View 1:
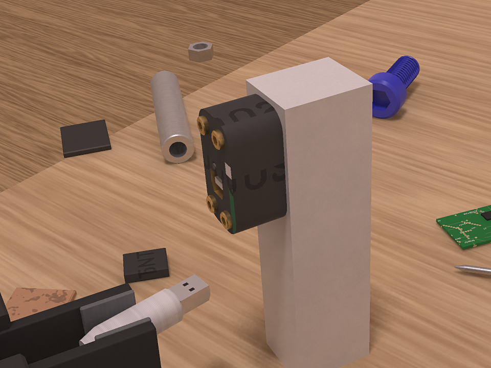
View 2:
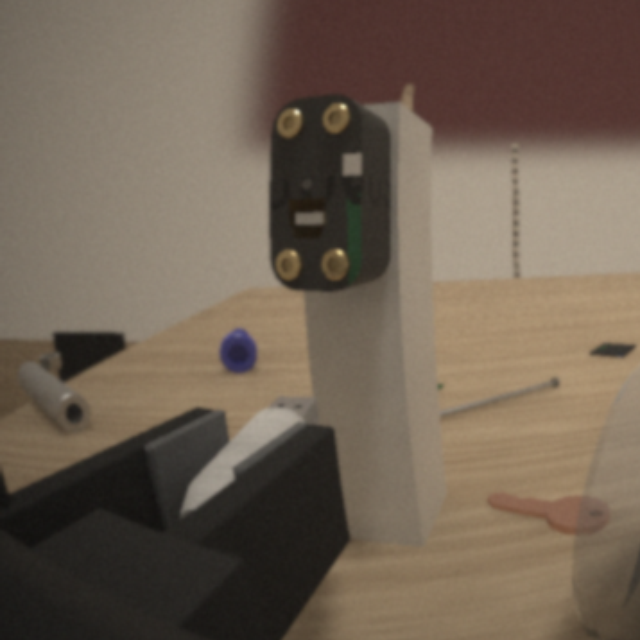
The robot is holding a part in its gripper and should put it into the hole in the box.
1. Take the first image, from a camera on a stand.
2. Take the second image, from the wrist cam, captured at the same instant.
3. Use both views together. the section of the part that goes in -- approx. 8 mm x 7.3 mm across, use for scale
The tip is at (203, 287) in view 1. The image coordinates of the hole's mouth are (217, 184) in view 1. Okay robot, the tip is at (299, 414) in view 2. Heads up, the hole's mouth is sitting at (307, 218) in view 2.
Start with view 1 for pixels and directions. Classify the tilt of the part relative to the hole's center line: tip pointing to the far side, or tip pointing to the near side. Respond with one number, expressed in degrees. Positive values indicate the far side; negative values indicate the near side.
+10
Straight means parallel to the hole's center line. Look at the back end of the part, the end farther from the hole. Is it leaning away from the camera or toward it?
Toward it
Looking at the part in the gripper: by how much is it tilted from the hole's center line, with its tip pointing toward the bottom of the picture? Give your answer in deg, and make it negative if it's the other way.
-8
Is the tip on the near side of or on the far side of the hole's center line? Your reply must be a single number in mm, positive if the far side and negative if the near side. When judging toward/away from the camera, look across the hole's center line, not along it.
+22.8
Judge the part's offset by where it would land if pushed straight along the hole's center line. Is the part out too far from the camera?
Yes
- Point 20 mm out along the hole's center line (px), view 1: (157, 203)
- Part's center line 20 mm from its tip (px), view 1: (154, 315)
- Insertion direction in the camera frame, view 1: [0.89, -0.29, 0.35]
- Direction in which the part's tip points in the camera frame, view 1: [0.77, -0.38, 0.51]
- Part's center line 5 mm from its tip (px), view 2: (293, 423)
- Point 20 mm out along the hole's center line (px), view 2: (252, 216)
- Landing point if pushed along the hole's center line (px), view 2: (319, 400)
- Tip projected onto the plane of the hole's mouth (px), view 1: (227, 278)
